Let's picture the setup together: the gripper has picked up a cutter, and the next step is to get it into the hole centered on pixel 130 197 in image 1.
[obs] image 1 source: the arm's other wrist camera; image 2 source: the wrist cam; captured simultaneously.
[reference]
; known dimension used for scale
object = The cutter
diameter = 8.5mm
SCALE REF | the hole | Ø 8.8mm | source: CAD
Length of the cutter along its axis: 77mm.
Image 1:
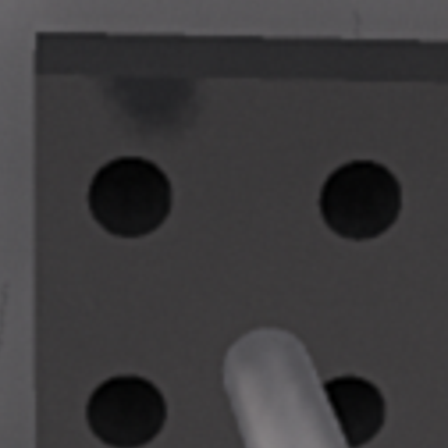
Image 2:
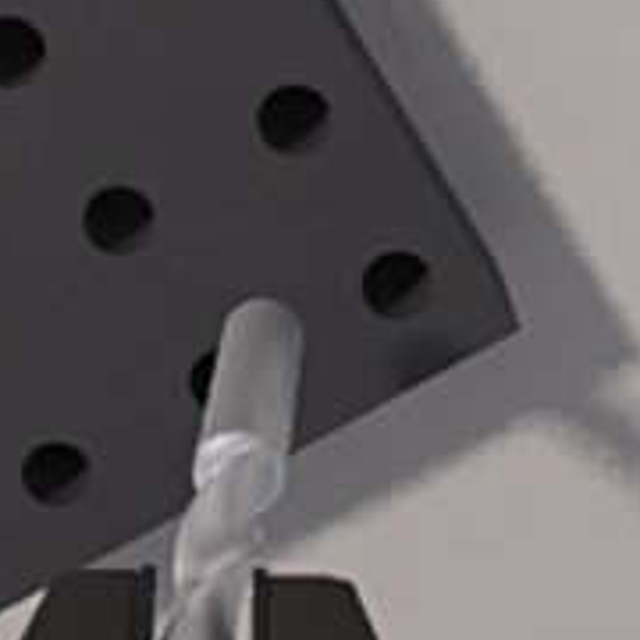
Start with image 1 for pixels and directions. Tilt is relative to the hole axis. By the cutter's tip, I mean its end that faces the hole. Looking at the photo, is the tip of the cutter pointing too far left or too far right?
It's pointing too far left.
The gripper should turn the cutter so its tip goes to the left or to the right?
So the tip goes to the right.
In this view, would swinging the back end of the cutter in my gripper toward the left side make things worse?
No
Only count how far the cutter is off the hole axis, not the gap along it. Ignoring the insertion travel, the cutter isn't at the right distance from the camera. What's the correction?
Bring it closer to the camera.
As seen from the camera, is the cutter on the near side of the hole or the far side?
far
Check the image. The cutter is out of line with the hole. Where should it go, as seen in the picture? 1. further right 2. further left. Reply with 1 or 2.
2
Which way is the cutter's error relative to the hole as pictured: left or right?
Right
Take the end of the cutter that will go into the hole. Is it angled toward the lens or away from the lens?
Toward the lens
